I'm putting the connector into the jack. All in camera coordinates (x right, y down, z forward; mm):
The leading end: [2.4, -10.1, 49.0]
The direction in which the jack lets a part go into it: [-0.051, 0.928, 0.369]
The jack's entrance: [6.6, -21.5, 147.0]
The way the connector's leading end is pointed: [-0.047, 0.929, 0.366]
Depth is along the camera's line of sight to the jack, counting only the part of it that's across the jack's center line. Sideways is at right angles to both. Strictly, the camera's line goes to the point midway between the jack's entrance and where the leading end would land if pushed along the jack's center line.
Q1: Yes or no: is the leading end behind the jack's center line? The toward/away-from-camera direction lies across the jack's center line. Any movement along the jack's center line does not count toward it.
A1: no
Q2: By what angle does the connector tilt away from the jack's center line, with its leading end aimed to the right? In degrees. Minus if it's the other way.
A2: 0
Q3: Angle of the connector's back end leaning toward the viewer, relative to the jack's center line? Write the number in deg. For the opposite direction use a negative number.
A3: 0
